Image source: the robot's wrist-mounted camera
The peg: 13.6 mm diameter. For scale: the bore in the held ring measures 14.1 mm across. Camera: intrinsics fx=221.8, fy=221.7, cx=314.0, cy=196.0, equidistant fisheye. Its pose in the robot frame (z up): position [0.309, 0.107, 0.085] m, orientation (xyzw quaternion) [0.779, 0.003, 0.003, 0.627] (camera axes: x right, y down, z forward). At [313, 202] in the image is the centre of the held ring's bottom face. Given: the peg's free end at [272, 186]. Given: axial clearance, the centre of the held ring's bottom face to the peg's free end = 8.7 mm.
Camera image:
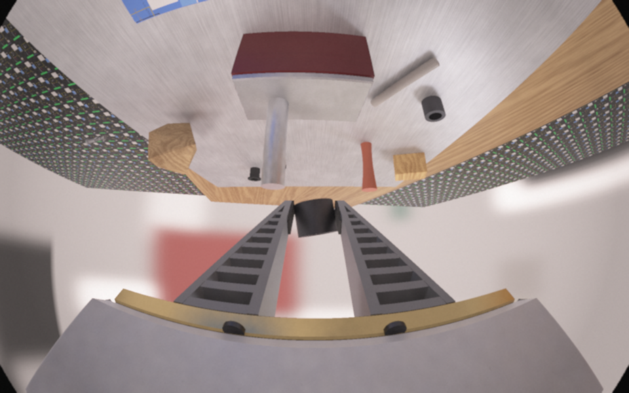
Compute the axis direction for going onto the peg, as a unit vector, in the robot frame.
[0.00, 0.00, -1.00]
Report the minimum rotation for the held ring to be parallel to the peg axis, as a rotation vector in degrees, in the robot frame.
[0, -9, 0]
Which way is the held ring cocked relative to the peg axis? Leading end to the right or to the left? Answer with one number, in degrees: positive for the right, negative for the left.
-9
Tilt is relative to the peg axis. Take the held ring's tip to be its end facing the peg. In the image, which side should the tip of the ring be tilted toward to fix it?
Right
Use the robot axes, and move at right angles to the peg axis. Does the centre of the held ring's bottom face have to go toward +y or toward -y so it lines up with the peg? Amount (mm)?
+y, 2.8 mm
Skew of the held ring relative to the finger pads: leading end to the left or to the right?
Left
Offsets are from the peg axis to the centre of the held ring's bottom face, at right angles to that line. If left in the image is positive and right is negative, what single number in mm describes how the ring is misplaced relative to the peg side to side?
-22.7 mm
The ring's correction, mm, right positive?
-22.7 mm
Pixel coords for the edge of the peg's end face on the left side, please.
[260, 186]
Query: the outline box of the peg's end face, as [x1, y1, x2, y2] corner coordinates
[260, 183, 284, 189]
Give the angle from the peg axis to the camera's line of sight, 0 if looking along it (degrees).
75 deg
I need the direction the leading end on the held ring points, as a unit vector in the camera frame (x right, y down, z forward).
[-0.16, -0.97, 0.20]
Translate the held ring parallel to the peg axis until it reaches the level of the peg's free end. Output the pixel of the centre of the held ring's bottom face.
[313, 187]
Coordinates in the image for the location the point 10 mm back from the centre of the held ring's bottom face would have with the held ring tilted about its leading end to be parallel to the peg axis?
[313, 220]
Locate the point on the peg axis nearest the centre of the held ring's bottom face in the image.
[272, 201]
